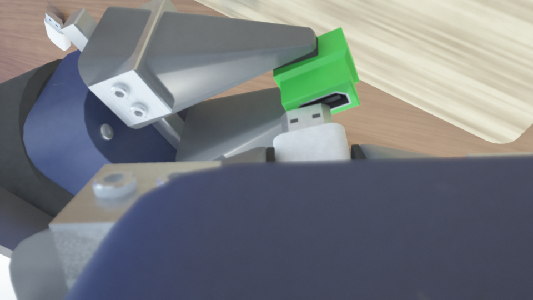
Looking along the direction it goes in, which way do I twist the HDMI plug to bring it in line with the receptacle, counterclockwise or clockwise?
Twist it 9° counterclockwise.
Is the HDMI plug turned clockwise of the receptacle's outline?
Yes.
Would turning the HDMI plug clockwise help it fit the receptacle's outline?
No.
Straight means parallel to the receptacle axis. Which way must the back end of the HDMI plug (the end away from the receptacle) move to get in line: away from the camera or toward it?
Toward it
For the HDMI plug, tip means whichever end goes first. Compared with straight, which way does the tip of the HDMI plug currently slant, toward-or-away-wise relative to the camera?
Toward the camera
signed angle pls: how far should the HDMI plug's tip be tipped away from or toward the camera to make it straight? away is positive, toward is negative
+6°
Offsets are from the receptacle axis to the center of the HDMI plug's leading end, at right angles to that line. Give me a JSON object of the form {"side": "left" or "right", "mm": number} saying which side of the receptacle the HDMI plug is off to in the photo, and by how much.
{"side": "left", "mm": 5}
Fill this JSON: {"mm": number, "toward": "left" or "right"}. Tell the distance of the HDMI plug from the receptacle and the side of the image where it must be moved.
{"mm": 5, "toward": "right"}
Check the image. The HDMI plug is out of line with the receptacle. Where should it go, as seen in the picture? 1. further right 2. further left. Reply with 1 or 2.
1
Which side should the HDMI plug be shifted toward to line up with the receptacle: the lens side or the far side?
the lens side
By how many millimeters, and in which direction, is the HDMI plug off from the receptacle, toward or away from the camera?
1 mm away from the camera
